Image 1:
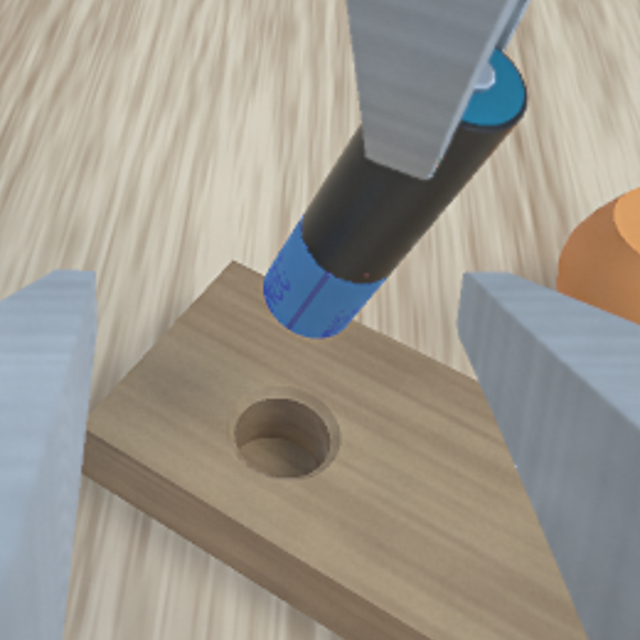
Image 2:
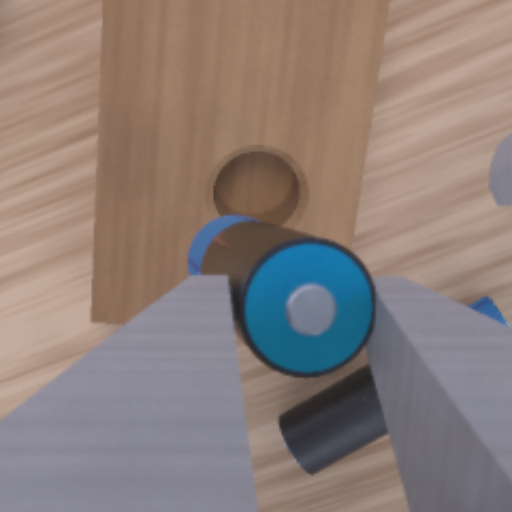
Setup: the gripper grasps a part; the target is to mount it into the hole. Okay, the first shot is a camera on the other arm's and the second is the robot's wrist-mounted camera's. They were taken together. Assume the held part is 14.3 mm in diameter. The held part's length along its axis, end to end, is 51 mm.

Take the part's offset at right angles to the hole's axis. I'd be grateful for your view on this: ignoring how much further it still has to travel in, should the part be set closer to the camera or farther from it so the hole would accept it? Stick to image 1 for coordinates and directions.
closer
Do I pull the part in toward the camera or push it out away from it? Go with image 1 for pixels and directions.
Pull it in toward the camera, 5 mm.
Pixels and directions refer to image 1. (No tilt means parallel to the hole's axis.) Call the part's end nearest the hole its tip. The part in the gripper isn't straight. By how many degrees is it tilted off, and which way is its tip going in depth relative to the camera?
11.1°, tip away from the camera
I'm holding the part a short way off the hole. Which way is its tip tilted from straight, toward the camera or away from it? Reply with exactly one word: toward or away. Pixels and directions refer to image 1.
away
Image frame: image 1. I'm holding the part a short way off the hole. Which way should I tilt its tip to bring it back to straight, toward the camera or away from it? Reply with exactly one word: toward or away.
toward
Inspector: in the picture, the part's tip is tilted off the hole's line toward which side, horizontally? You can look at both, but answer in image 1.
Left
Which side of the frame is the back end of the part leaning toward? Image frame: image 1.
Right
